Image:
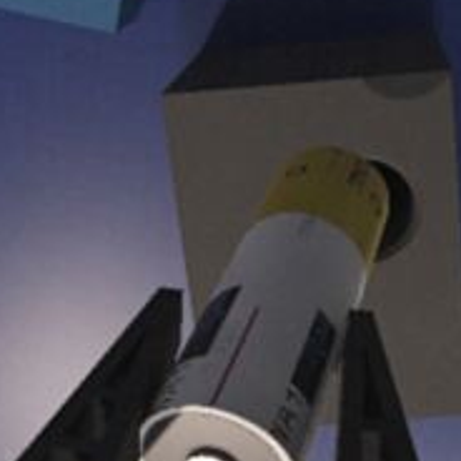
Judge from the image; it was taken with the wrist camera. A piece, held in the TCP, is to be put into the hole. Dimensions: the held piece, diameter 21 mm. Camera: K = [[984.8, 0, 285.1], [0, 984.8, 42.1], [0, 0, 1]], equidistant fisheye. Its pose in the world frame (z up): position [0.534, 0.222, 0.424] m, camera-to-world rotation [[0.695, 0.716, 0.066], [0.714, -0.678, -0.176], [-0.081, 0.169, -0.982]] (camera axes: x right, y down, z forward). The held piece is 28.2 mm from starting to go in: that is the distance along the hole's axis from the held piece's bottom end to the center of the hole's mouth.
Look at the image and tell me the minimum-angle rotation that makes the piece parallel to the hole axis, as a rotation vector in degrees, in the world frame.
[-15, -1, 0]
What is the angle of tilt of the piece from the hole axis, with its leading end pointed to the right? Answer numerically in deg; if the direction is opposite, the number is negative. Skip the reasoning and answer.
9
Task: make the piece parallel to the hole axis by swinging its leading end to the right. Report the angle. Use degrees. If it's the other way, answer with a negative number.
-9
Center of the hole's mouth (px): (364, 209)
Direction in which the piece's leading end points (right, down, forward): [0.25, -0.35, 0.90]
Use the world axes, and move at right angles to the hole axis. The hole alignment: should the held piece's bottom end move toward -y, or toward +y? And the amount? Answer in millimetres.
4.3 mm -y
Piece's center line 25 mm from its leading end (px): (299, 273)
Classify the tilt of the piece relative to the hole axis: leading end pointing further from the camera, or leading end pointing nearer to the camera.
Nearer
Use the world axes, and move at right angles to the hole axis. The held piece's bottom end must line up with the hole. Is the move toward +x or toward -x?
+x
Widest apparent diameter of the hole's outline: 102 px
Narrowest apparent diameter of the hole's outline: 95 px
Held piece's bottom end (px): (331, 197)
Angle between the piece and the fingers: 12°
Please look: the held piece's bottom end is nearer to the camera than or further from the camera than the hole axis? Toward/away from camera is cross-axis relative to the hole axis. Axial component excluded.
Nearer
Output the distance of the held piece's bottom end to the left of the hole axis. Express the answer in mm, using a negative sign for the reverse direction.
6.4
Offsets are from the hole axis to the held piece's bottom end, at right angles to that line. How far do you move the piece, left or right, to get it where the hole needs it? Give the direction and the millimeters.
6.4 mm right
